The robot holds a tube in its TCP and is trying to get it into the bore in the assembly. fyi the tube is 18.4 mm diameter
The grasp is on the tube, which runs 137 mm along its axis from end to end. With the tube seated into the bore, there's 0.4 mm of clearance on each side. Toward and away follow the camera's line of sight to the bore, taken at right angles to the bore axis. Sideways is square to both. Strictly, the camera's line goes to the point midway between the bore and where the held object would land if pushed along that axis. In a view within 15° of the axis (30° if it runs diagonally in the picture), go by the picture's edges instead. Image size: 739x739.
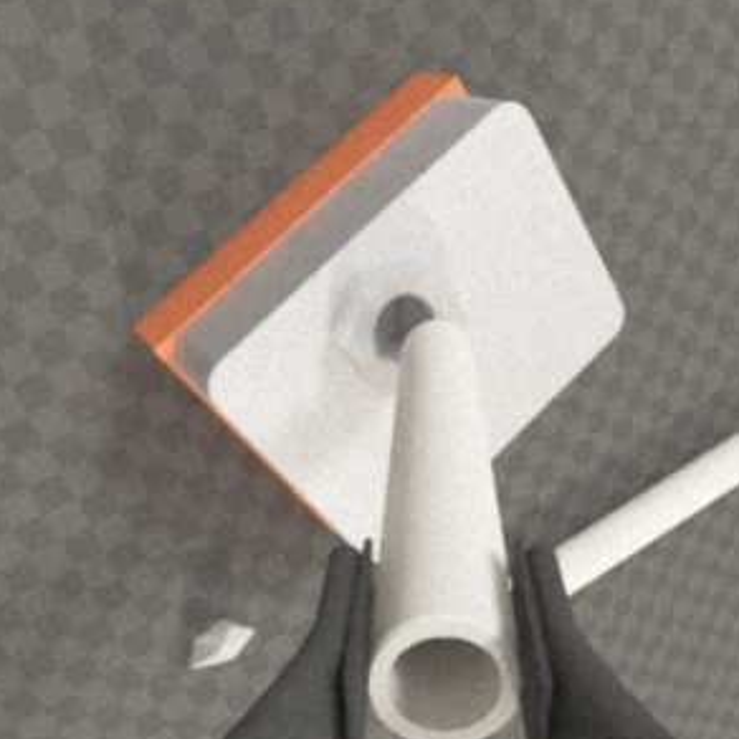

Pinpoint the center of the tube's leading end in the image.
(436, 355)
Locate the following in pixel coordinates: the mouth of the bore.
(408, 331)
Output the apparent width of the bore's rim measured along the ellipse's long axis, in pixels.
72
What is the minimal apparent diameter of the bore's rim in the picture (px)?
59
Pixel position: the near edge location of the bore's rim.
(382, 316)
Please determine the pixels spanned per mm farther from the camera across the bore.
3.1
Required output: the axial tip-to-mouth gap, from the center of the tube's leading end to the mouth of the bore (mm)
14.6
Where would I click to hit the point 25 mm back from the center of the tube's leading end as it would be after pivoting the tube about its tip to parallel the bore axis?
(491, 386)
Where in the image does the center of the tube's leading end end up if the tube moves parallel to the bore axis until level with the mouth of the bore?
(408, 340)
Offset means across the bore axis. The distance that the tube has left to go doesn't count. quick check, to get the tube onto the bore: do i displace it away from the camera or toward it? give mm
toward the camera, 1.3 mm
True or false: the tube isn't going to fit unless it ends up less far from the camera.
True
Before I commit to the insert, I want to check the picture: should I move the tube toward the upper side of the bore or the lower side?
Move it toward the upper side in the picture.
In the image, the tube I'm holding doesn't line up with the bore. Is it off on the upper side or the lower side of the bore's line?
lower
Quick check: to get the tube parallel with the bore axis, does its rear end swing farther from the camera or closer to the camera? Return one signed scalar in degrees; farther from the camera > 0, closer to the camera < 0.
28
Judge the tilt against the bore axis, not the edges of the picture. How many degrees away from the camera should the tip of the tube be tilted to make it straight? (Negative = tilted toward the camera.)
-28°
